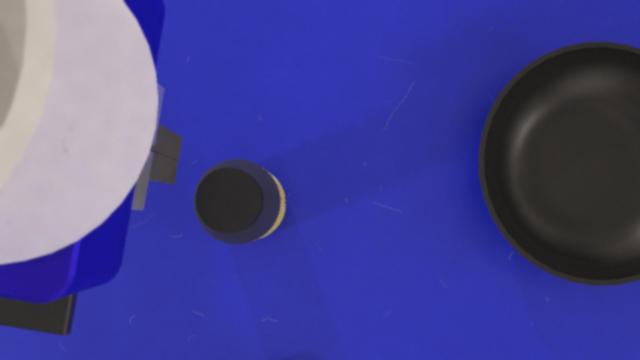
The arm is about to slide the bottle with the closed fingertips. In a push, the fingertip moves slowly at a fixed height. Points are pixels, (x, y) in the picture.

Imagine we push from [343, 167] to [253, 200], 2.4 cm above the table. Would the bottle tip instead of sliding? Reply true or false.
false
